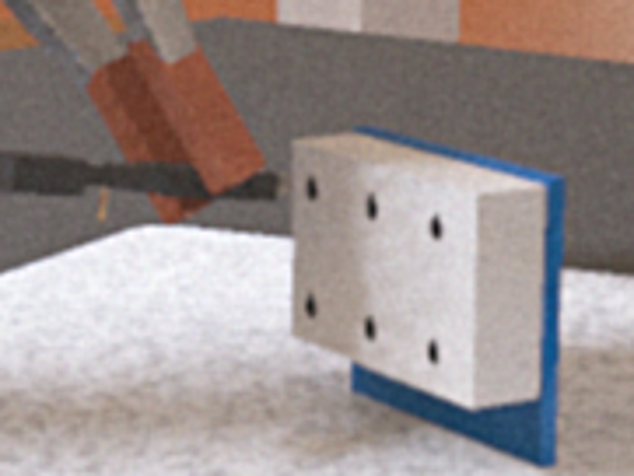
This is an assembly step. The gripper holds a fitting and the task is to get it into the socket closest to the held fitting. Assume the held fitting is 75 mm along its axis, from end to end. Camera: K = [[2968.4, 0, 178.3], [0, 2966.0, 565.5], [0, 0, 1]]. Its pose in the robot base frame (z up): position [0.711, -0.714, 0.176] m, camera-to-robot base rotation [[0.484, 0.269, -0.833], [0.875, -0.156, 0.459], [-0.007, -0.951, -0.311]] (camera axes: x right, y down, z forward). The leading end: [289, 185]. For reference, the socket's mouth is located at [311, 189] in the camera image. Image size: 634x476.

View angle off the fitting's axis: 54 deg
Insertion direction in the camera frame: [0.87, -0.16, 0.46]
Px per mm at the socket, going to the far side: 2.3
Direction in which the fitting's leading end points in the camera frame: [0.83, -0.03, 0.55]
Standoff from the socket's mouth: 1.3 mm
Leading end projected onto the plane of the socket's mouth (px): [294, 184]
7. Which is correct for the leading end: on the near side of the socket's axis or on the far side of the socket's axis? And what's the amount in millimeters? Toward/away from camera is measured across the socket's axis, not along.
7.3 mm to the far side
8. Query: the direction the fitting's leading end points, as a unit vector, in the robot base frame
[-0.06, 0.99, -0.15]
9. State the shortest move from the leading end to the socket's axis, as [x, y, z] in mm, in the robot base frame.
[7.4, 0.0, 0.1]
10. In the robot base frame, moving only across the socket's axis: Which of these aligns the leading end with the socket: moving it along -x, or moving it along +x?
+x
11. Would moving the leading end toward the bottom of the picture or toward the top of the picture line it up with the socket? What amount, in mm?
1.5 mm down
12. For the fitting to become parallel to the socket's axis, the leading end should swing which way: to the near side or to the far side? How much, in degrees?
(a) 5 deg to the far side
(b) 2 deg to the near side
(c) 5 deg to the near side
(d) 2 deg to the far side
c
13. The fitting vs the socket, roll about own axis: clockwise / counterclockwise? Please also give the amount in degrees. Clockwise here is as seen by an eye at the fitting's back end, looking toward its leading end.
Hard to tell from this view: somewhere between 28 deg clockwise and 41 deg counterclockwise. I'd look again from closer, or from another side.
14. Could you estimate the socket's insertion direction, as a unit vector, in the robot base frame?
[0.00, 1.00, 0.00]
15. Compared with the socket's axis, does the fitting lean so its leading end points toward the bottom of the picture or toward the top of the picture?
Down
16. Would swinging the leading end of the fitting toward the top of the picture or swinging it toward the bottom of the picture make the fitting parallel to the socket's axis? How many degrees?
7 deg up
